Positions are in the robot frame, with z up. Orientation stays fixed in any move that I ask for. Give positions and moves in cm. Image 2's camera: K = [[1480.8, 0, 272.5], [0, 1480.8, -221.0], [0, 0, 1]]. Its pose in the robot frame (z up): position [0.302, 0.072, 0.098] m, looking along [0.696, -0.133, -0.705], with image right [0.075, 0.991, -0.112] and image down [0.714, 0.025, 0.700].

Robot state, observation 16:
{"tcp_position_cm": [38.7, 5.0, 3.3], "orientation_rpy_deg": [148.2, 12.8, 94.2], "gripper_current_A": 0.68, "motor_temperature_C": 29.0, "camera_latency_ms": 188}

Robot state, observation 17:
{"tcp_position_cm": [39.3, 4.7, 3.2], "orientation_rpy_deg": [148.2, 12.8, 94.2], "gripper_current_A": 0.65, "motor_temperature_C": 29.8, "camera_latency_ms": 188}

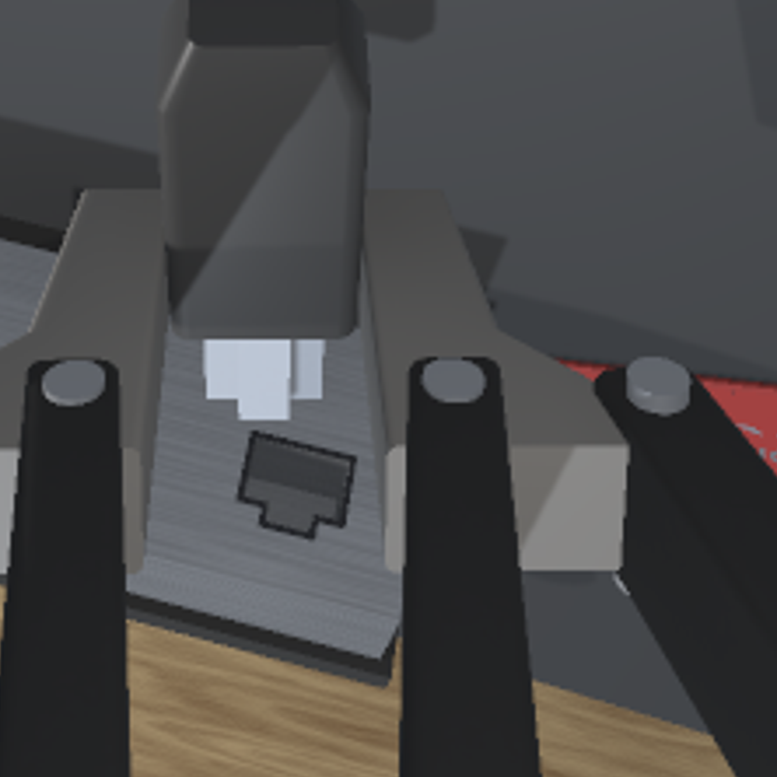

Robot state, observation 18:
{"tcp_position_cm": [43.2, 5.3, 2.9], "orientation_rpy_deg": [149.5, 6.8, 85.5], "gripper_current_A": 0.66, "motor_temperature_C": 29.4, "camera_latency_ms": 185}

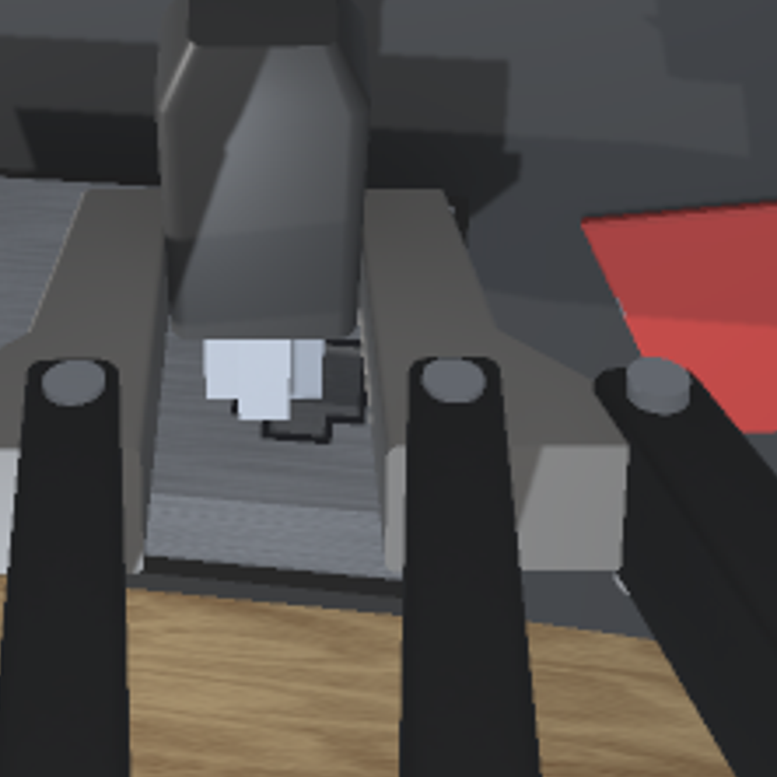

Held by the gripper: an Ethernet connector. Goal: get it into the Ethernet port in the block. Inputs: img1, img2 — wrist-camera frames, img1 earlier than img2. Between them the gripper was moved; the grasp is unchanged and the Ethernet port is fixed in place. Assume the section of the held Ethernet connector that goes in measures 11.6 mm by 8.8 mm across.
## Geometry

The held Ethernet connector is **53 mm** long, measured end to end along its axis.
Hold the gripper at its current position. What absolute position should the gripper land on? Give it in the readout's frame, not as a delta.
[43.2, 5.3, 2.9]

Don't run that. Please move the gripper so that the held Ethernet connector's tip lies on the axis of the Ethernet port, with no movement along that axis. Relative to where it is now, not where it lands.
[0.0, 0.4, 0.0]

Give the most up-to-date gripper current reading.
0.66 A
